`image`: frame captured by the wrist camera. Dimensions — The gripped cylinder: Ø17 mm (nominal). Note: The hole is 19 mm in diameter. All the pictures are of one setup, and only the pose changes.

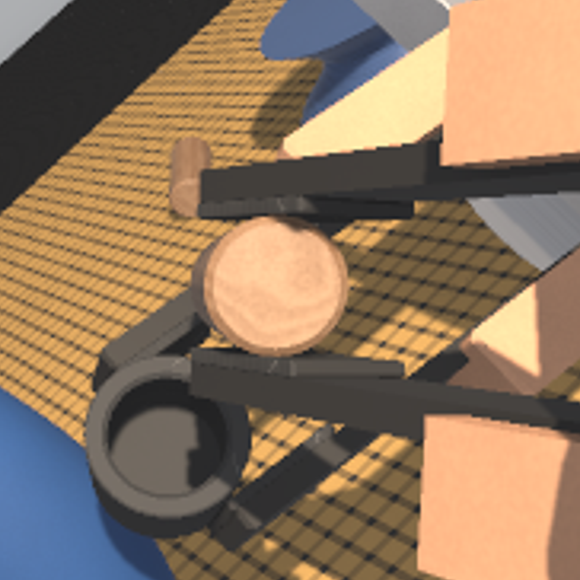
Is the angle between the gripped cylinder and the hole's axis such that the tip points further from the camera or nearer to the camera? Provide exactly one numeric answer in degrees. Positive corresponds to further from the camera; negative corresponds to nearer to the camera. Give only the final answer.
19
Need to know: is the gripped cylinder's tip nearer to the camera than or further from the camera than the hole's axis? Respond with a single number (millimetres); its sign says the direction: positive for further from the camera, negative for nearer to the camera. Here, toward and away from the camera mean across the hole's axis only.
23.2
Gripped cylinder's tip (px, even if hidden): [245, 285]

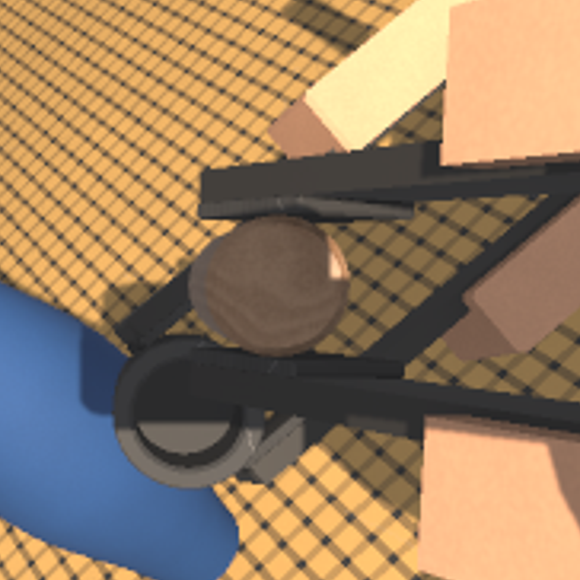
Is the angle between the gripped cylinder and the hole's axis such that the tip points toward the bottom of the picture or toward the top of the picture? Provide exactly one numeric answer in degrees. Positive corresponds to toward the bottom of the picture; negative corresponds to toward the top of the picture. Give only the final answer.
0
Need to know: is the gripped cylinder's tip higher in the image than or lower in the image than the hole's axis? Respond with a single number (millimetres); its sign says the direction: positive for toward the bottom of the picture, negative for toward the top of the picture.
-22.6
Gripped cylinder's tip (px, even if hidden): [244, 284]

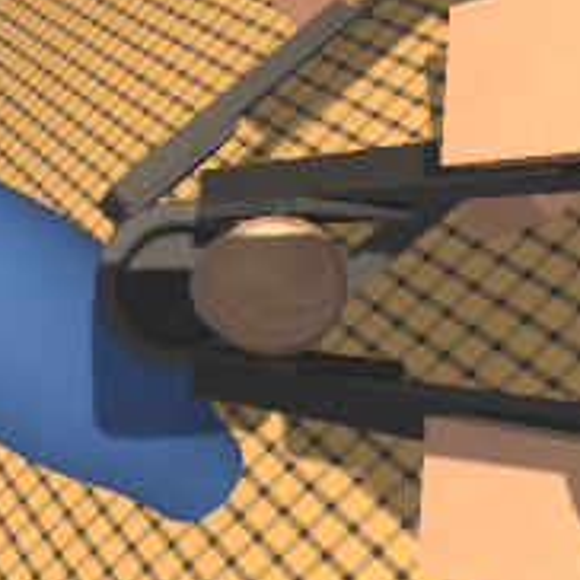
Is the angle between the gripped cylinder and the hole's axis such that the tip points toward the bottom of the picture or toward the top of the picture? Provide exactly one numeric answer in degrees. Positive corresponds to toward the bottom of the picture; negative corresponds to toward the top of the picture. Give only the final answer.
0
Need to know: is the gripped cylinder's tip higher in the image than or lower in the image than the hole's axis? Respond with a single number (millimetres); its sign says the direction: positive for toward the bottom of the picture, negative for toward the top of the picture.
-0.1
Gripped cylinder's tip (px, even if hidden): [245, 285]

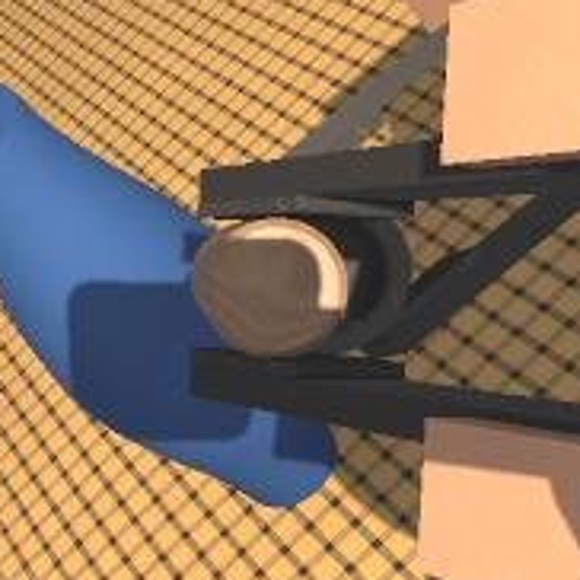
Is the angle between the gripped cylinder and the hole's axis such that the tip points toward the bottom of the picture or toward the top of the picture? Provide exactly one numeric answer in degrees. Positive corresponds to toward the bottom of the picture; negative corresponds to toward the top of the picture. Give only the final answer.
-2
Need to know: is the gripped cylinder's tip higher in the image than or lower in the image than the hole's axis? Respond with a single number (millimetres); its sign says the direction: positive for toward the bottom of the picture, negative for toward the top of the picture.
0.7
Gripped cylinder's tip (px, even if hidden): [246, 277]

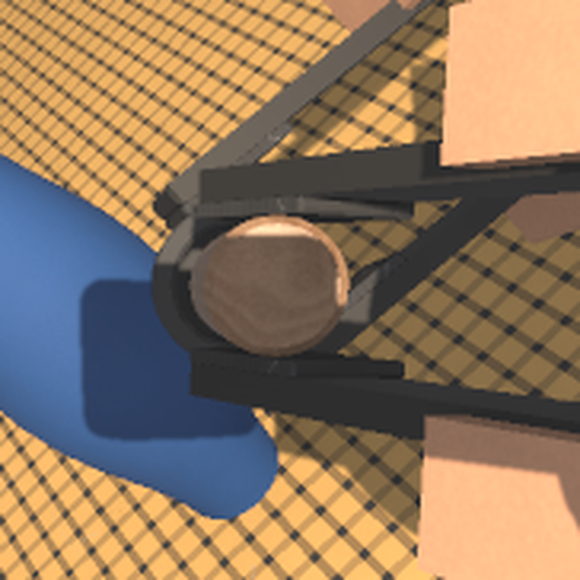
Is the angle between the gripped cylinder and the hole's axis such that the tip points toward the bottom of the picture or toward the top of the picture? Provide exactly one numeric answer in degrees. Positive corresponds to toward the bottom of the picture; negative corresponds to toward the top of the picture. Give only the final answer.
0
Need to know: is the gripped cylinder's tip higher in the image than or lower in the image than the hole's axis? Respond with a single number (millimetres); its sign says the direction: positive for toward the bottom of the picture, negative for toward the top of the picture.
0.1
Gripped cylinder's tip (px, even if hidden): [245, 285]
